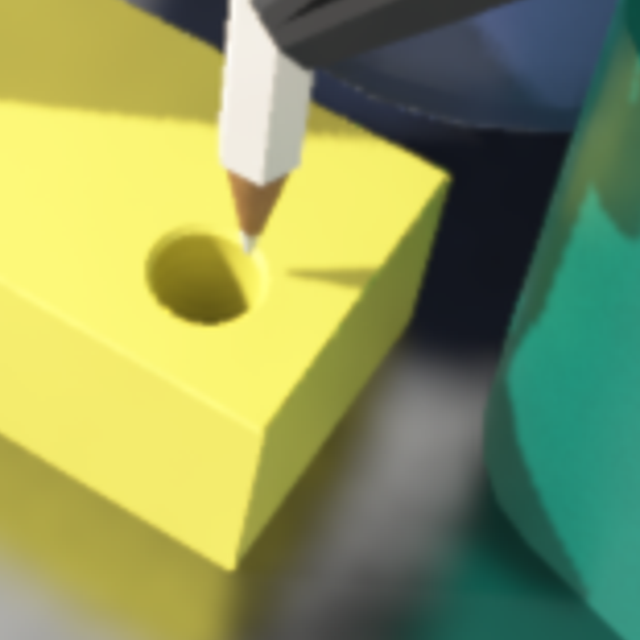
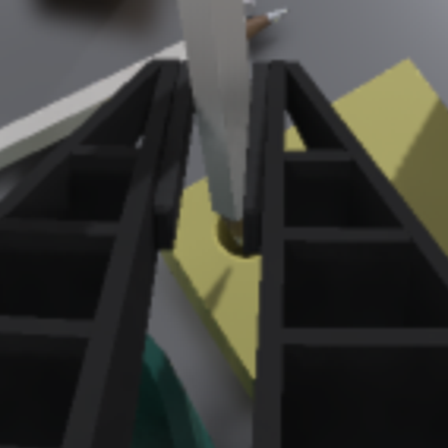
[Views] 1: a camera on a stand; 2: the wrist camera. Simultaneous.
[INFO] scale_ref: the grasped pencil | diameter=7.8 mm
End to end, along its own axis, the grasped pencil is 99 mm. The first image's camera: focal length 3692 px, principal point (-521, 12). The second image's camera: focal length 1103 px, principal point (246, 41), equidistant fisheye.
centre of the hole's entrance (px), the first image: (206, 275)
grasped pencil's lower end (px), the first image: (249, 251)
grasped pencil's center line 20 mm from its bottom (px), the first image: (261, 133)
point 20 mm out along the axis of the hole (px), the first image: (229, 155)
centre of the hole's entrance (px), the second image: (246, 228)
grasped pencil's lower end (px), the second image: (240, 242)
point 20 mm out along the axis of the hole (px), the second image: (240, 183)
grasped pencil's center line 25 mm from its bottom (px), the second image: (232, 176)
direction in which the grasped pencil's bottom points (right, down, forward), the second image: [0.04, 0.53, 0.85]
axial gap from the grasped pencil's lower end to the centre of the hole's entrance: 3.1 mm
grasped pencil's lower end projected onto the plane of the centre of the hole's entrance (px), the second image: (241, 248)
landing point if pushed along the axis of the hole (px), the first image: (245, 269)
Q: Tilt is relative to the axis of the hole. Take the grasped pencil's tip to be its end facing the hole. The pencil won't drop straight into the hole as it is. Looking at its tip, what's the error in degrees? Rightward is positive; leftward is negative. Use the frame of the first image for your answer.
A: +3°
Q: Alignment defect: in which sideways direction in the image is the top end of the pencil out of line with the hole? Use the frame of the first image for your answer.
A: Left
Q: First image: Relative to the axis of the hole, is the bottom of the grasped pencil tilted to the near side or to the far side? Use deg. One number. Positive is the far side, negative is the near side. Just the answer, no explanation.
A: 2
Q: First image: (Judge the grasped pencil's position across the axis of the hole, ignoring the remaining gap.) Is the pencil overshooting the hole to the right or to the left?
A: right
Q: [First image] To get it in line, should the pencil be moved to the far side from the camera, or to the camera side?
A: To the camera side, 1.4 mm.
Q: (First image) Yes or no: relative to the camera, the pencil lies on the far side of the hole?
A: Yes
